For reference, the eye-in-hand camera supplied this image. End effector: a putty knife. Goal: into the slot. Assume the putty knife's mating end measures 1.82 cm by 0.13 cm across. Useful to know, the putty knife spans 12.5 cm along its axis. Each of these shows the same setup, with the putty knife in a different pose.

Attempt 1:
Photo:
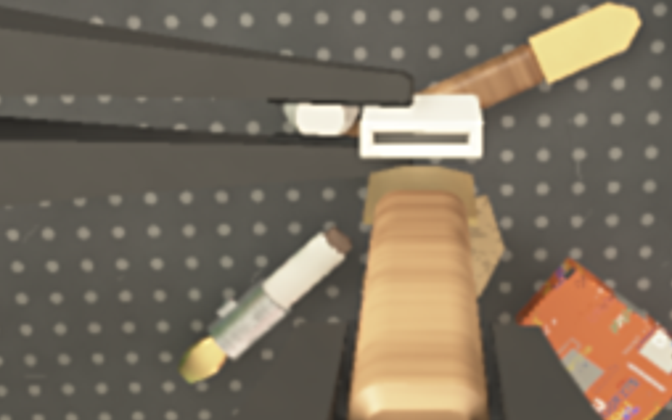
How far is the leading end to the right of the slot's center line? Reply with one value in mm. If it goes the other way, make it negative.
0
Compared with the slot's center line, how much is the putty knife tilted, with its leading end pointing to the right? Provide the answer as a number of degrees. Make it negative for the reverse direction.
0
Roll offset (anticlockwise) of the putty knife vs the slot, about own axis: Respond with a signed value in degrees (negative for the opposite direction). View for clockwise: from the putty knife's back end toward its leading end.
0
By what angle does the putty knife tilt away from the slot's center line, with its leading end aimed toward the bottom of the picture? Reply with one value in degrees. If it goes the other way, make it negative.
0
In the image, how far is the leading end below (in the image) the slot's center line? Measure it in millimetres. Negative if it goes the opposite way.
0
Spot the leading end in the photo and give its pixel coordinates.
(421, 167)
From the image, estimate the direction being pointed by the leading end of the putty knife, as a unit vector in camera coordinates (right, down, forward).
[0.03, -0.31, 0.95]

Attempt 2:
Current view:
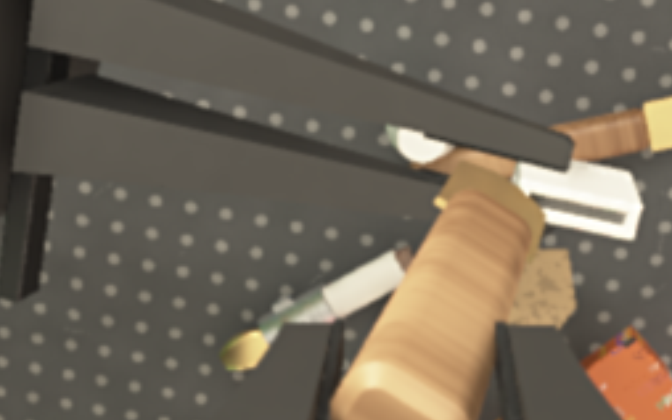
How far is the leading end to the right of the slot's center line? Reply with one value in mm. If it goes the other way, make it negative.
-14
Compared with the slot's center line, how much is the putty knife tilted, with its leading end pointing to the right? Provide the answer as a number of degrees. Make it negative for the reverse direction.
5
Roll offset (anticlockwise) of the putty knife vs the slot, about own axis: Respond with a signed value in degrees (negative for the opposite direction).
-19
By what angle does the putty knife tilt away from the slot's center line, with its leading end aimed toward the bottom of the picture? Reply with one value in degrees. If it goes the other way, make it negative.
1
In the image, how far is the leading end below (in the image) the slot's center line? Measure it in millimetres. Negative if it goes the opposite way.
-10
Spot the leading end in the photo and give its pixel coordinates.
(506, 180)
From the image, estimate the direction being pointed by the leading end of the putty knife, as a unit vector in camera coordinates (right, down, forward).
[0.17, -0.29, 0.94]

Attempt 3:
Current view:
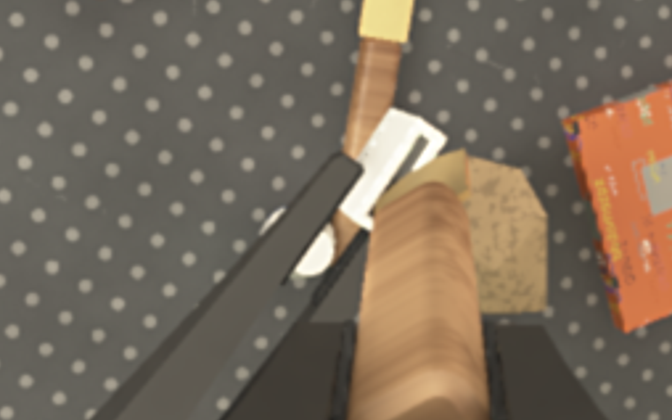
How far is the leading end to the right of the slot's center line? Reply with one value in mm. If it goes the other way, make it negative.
-1
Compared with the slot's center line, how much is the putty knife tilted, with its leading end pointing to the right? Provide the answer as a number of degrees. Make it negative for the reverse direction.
12
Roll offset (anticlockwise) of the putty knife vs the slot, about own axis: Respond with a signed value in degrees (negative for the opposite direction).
-23
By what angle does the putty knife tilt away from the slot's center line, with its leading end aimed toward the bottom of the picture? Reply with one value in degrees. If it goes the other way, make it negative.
-7
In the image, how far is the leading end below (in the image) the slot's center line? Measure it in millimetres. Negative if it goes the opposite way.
-5
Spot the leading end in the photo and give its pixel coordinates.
(421, 167)
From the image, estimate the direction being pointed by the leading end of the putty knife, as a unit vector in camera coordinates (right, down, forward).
[0.03, -0.31, 0.95]

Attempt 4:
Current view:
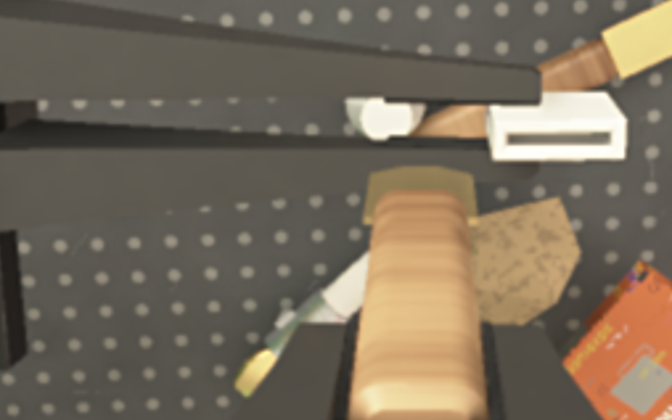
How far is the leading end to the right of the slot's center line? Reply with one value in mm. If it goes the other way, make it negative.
-25
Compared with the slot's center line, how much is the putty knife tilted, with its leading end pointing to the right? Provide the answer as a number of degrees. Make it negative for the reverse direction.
1
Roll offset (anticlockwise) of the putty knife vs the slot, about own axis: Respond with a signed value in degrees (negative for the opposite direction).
-1
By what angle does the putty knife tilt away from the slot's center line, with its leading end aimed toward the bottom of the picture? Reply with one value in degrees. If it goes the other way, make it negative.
0
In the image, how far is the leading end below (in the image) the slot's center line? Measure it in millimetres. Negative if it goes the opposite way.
5
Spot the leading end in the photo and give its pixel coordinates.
(421, 167)
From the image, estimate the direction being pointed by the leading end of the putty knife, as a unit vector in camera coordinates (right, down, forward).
[0.03, -0.31, 0.95]

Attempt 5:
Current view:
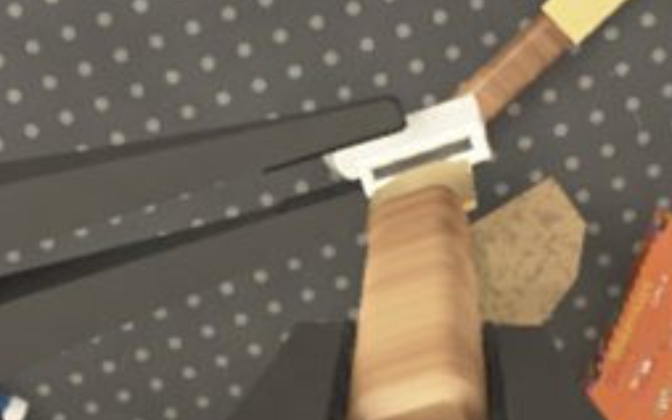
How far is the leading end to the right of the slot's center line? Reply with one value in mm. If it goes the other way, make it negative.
0
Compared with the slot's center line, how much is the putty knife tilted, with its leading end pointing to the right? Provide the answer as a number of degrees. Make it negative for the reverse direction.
0
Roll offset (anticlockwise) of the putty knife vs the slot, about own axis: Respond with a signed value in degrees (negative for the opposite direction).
0
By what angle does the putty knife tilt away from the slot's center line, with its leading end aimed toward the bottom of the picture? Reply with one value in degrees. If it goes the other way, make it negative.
0
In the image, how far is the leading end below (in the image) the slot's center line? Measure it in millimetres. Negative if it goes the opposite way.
0
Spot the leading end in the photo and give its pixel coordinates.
(421, 167)
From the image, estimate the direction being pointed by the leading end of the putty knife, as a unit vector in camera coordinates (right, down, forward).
[0.03, -0.31, 0.95]
